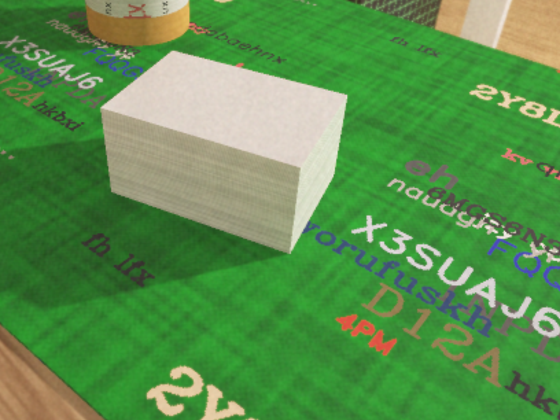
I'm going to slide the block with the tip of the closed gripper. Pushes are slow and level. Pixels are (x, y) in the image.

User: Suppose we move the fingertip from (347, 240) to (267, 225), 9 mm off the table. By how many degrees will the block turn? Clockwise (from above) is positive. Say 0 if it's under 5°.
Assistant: 19
